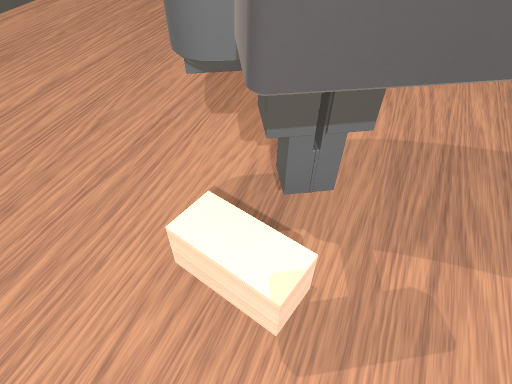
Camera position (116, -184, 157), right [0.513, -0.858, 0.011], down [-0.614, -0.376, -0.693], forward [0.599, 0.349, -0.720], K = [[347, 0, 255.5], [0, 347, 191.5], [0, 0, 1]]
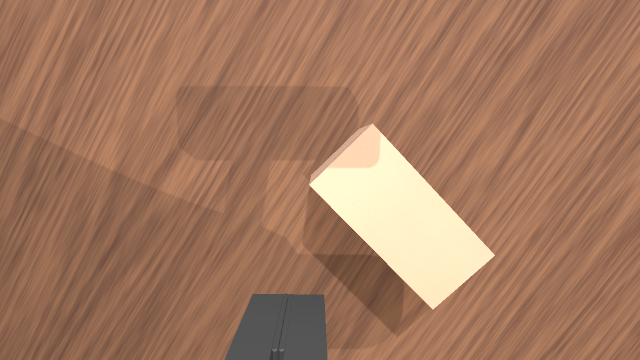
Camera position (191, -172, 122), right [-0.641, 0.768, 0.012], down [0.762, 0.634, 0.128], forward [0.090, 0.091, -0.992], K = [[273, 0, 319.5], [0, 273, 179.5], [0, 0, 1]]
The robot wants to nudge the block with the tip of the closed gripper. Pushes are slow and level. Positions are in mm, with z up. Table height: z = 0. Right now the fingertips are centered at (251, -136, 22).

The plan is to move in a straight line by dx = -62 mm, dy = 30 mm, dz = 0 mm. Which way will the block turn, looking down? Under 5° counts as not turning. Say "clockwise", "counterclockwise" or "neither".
counterclockwise
